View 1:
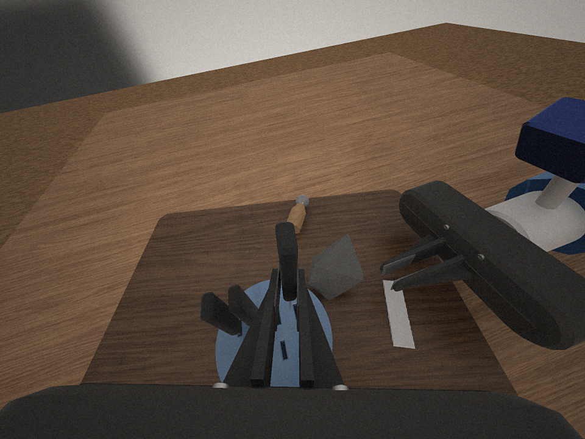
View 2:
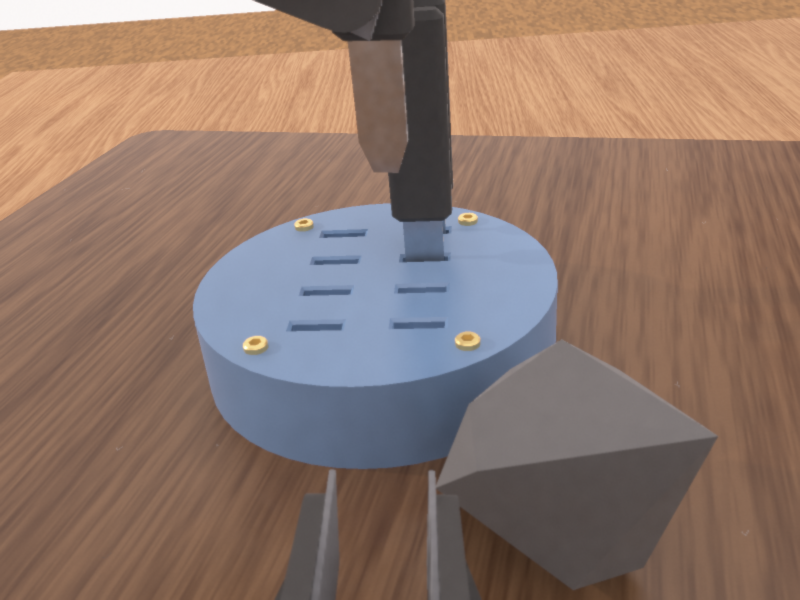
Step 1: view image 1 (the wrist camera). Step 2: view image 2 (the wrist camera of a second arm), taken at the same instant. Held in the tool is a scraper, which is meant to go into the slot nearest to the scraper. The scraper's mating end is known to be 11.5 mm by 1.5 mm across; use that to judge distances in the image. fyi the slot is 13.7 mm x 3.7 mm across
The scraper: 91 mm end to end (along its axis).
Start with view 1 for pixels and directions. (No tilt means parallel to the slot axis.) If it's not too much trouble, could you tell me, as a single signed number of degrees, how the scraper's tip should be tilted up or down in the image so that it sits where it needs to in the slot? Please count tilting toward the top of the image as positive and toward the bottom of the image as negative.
+2°
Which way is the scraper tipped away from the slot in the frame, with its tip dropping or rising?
dropping
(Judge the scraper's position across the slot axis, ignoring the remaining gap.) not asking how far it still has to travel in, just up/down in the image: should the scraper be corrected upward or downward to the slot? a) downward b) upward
b
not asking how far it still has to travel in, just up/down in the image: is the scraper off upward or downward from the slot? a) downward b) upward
a
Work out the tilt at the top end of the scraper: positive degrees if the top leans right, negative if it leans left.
+5°
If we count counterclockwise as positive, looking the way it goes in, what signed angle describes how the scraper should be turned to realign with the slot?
5°
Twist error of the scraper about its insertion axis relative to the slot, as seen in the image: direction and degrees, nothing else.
clockwise 5°
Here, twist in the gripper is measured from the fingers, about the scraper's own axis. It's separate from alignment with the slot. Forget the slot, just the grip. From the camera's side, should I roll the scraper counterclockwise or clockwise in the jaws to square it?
clockwise
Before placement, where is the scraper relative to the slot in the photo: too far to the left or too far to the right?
It's too far to the left.
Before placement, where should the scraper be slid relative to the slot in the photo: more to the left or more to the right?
It should be slid more to the right.
